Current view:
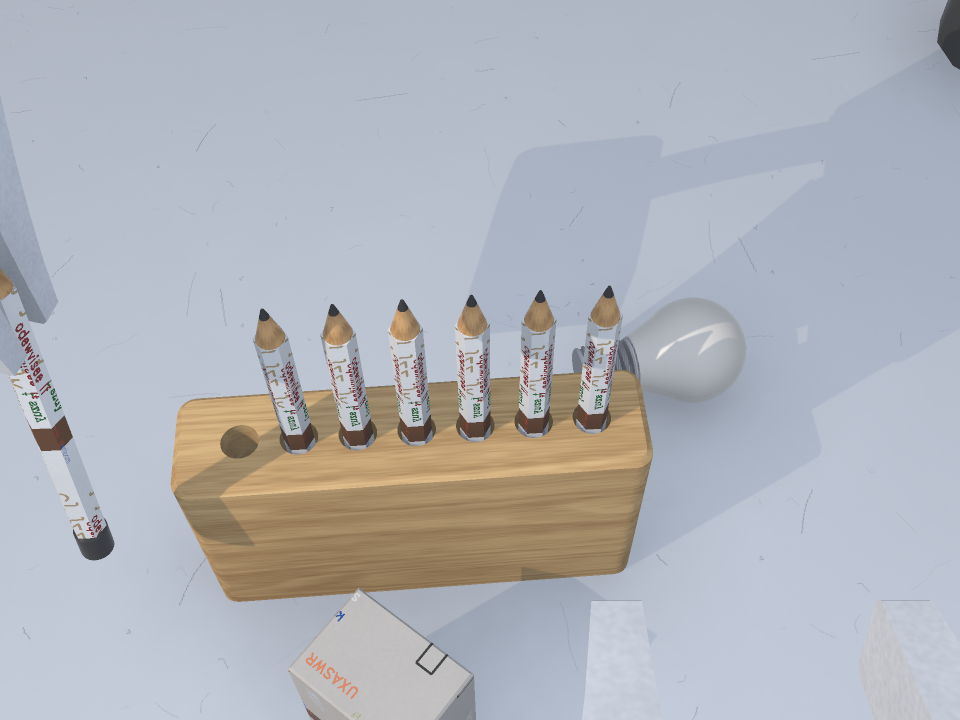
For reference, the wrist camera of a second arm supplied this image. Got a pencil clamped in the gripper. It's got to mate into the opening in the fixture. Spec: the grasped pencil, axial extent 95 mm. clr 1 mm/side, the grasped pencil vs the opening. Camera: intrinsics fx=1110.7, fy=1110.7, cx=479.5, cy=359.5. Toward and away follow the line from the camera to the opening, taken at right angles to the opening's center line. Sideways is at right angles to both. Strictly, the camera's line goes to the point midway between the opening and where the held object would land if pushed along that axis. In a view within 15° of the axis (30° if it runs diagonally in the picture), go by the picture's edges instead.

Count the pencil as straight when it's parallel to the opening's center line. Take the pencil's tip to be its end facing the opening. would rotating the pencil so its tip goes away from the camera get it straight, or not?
yes
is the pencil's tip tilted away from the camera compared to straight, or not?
no
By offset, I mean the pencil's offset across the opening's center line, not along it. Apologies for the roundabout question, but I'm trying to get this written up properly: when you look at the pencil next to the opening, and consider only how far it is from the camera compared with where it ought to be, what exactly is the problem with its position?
It's too close to the camera
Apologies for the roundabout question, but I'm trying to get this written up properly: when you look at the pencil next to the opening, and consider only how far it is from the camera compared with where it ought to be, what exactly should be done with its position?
Move it farther from the camera
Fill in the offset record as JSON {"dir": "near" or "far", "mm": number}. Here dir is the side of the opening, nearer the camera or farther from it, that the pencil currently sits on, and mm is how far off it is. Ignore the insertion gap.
{"dir": "near", "mm": 9.1}
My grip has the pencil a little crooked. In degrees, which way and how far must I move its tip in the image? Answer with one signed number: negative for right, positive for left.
-6°
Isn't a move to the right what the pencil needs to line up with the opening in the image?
Yes
